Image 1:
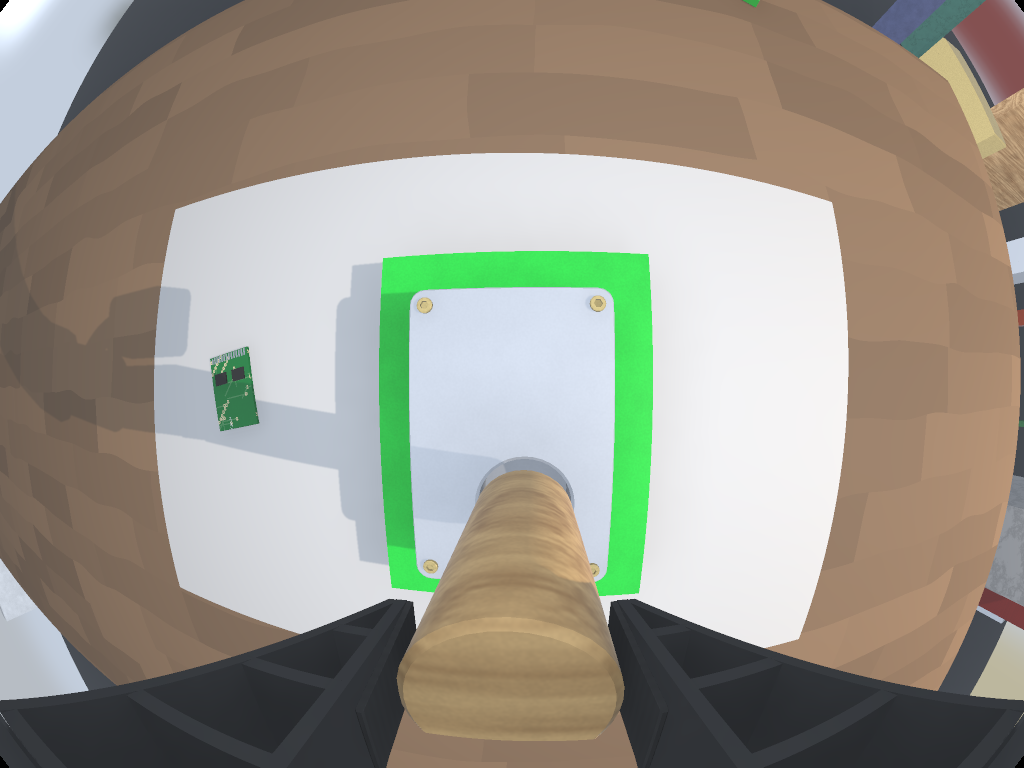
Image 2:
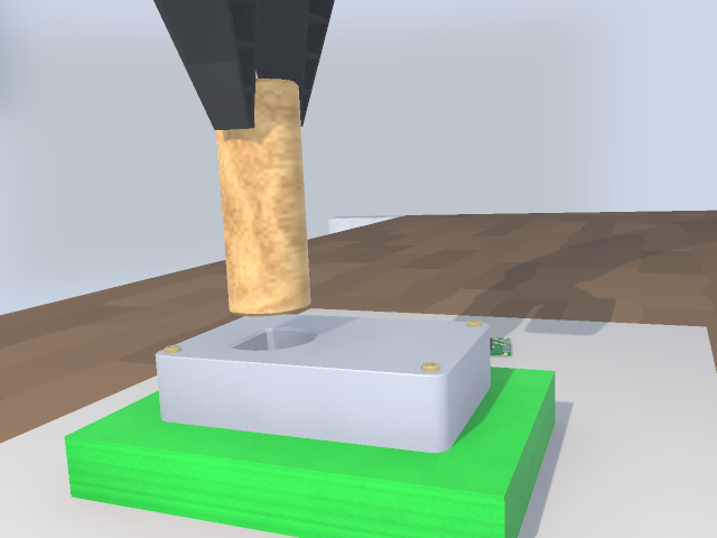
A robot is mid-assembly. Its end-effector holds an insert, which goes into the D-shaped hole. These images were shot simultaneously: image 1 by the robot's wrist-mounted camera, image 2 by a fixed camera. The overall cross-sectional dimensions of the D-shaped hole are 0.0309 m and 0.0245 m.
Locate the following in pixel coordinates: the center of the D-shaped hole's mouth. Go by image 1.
[524, 504]
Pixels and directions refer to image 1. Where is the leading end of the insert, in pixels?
[523, 516]
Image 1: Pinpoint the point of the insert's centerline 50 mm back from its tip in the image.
[517, 605]
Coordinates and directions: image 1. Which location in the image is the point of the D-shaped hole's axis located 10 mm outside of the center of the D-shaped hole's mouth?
[523, 515]
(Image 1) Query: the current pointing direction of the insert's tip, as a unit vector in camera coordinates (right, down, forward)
[0.05, -0.01, 1.00]
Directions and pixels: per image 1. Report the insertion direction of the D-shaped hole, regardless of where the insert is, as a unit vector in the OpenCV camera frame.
[0.05, -0.01, 1.00]
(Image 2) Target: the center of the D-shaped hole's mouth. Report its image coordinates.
[271, 338]
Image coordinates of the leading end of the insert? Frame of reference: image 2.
[269, 308]
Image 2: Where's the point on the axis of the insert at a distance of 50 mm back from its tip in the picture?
[259, 164]
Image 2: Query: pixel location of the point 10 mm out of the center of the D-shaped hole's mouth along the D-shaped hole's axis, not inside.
[269, 310]
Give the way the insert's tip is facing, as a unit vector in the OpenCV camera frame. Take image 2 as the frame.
[0.04, 0.99, 0.15]
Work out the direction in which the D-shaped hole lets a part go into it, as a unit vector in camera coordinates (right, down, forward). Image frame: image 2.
[0.04, 0.99, 0.15]
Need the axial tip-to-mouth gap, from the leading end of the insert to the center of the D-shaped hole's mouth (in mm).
11 mm
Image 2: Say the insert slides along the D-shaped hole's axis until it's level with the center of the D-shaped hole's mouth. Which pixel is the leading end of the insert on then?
[271, 338]
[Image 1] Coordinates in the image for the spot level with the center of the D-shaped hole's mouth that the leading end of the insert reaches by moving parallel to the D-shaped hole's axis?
[524, 504]
